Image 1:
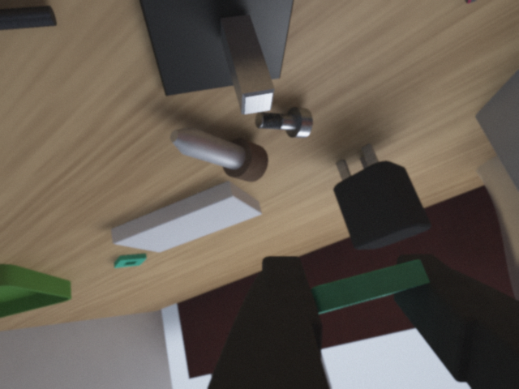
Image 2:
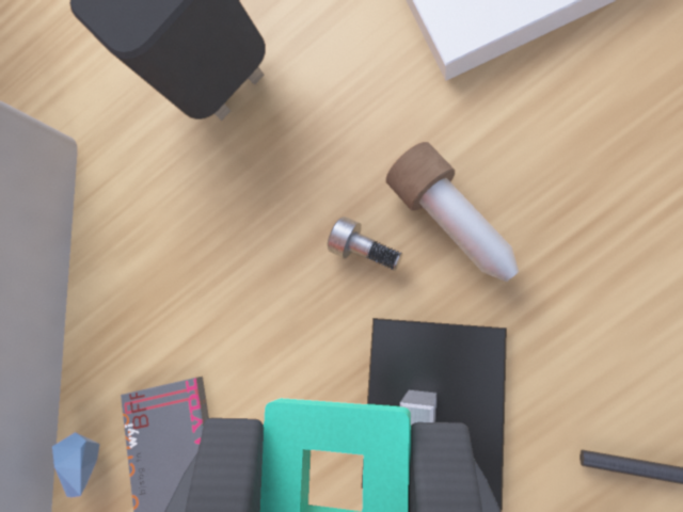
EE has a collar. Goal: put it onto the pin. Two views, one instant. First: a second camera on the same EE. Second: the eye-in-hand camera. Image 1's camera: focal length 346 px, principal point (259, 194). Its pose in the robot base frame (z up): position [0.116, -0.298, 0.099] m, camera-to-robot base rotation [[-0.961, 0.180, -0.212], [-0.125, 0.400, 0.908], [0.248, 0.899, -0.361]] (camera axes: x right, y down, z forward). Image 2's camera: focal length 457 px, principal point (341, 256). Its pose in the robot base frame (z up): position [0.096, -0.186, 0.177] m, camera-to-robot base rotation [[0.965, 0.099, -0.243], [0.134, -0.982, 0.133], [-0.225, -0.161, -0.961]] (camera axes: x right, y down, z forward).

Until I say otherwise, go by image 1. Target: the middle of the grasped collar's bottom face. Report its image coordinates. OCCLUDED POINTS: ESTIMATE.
(352, 281)

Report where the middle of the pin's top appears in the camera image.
(258, 104)

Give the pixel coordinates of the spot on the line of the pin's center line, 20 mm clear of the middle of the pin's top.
(275, 160)

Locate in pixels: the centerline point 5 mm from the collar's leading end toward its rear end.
(359, 301)

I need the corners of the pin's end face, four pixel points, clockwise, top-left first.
(245, 97), (272, 93), (269, 109), (244, 114)

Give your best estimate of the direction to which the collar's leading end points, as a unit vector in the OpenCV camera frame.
[-0.25, -0.90, 0.36]

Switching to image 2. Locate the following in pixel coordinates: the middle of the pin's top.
(415, 422)

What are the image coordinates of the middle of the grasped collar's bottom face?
(338, 476)

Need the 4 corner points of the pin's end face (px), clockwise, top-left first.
(402, 406), (430, 409), (429, 438), (401, 434)

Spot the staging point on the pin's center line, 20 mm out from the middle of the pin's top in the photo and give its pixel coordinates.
(410, 437)

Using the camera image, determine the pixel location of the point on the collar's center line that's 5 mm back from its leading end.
(331, 485)

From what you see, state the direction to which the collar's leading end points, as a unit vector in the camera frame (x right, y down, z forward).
[0.23, 0.16, 0.96]

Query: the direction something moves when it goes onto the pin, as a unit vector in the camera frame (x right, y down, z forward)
[0.23, 0.16, 0.96]

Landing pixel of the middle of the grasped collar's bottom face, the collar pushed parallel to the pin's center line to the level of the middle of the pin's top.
(382, 418)

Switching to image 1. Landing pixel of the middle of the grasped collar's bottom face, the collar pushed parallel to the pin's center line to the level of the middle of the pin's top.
(288, 98)

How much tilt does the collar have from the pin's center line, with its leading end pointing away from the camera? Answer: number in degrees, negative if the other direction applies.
0

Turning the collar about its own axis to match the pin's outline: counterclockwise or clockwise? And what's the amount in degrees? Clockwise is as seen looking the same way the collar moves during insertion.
clockwise, 2°

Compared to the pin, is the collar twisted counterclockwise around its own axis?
yes

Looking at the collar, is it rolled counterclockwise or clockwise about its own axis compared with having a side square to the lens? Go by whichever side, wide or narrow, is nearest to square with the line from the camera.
clockwise

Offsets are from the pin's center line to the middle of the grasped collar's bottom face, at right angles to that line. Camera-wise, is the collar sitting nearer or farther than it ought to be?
farther

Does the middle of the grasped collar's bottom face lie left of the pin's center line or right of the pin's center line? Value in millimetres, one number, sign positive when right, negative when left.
+9

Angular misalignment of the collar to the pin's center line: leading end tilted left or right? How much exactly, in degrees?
0°

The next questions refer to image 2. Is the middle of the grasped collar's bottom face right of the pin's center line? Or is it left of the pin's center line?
left

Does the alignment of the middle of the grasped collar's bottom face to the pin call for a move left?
no
